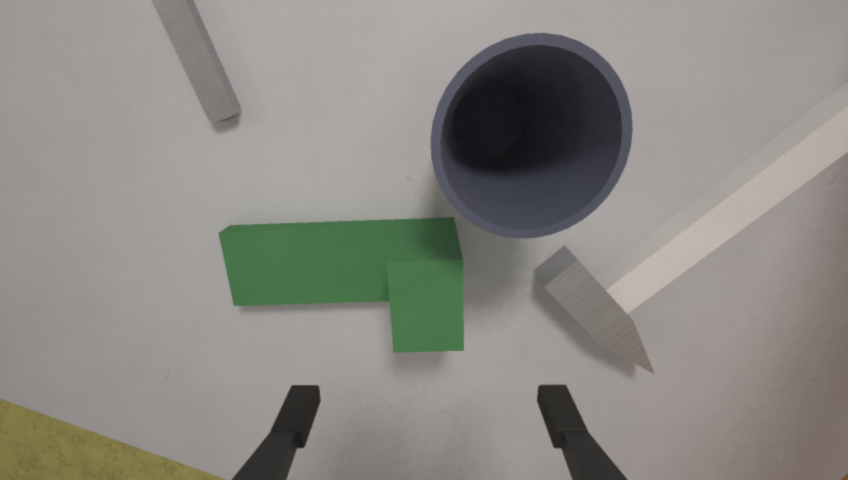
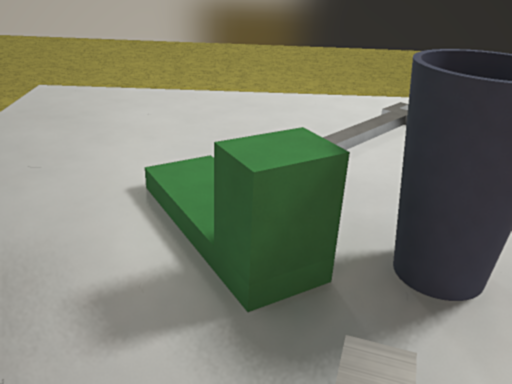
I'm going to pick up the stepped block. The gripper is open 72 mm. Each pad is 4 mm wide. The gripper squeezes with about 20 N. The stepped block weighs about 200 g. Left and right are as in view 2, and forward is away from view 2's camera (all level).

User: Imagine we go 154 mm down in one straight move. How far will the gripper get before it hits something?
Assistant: About 130 mm
